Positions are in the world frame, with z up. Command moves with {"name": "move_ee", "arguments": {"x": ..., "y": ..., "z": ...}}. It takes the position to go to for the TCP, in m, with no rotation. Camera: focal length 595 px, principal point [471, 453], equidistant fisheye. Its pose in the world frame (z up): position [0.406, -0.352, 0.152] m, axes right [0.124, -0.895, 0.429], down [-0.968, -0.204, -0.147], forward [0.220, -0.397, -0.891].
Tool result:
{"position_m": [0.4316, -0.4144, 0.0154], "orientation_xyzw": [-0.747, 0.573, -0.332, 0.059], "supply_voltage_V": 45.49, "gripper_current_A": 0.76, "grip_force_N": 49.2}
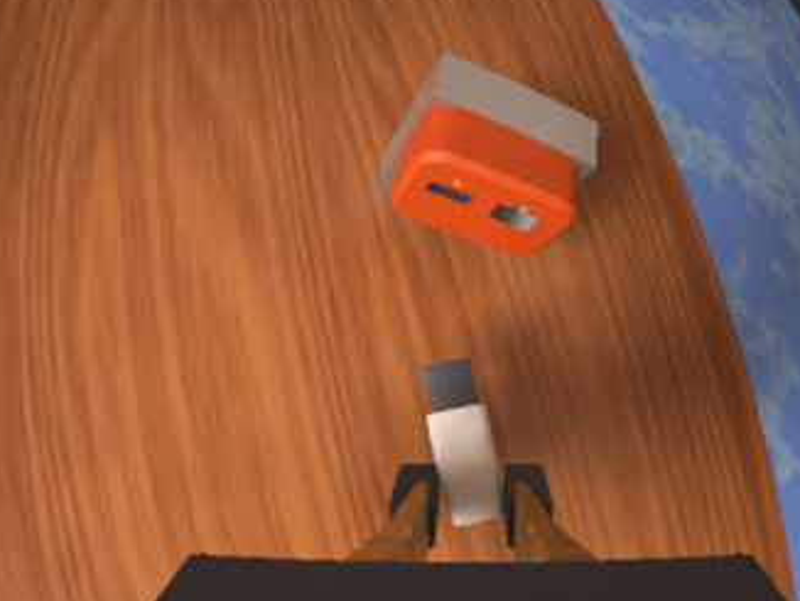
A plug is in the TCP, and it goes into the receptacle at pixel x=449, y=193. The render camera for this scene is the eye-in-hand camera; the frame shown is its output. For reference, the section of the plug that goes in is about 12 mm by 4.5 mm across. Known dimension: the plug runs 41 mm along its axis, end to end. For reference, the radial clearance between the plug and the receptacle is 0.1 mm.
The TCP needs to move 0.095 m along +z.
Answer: {"name": "move_ee", "arguments": {"x": 0.4316, "y": -0.4144, "z": 0.1104}}
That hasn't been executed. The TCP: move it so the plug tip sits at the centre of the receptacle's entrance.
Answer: {"name": "move_ee", "arguments": {"x": 0.4730, "y": -0.4041, "z": 0.0273}}
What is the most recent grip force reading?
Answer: 49.2 N
